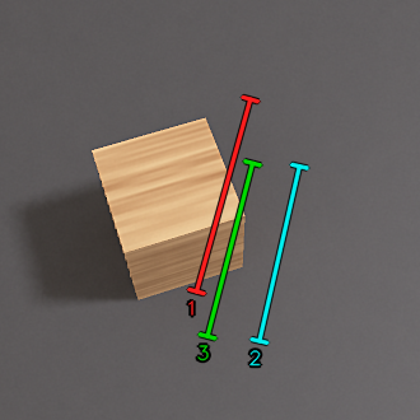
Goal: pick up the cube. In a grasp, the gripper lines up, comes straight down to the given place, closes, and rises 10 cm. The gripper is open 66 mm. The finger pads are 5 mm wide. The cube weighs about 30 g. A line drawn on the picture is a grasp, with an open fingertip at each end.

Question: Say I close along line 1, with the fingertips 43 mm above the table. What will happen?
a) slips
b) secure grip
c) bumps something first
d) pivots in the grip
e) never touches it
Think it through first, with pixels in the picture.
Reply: Open fingertips: [196, 291] and [250, 99]
Way in: clear.
Between the pads: nothing. They close 6 mm short of it.
Answer: e
